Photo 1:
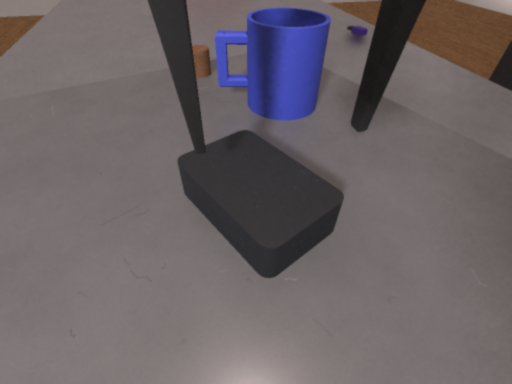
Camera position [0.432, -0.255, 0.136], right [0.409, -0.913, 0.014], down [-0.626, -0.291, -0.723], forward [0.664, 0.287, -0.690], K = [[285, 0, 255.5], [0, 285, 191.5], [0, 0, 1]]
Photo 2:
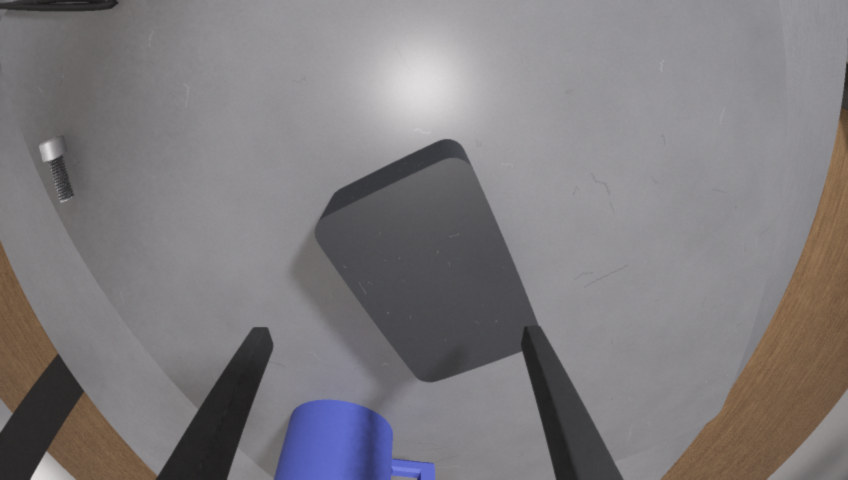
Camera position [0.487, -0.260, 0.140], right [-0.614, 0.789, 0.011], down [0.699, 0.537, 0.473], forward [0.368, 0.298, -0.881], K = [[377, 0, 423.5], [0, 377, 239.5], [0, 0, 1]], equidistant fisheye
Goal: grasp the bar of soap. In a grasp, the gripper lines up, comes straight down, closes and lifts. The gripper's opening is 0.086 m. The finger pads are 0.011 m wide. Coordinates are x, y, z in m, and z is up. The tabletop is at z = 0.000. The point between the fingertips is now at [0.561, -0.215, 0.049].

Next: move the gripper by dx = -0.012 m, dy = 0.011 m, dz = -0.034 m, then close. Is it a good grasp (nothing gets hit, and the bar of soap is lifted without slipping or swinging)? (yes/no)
yes
